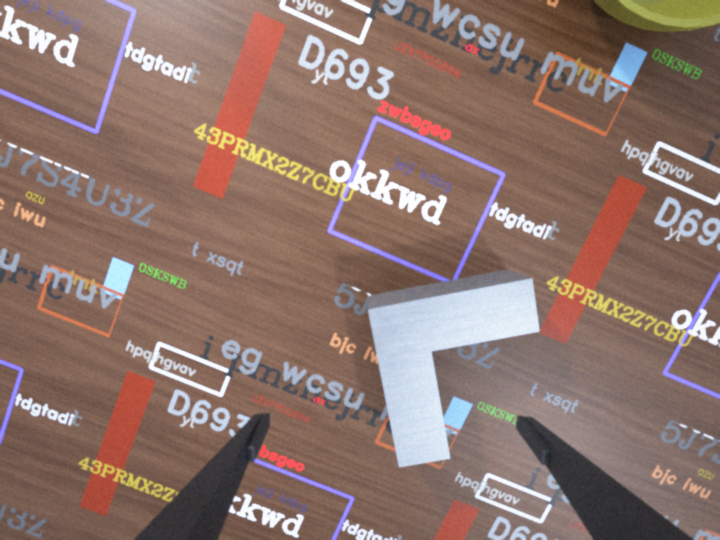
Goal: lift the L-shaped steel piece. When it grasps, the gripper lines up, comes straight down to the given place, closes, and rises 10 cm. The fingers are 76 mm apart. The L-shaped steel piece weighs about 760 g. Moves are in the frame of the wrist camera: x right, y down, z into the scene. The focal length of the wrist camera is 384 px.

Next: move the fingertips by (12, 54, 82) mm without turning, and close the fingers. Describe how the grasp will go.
The fingers miss it, and close on air.

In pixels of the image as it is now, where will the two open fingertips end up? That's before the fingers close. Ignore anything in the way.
(329, 461) and (475, 462)

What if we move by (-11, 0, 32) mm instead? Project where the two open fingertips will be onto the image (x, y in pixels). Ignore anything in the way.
(262, 387) and (455, 389)

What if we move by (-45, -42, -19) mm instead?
(83, 287) and (374, 290)
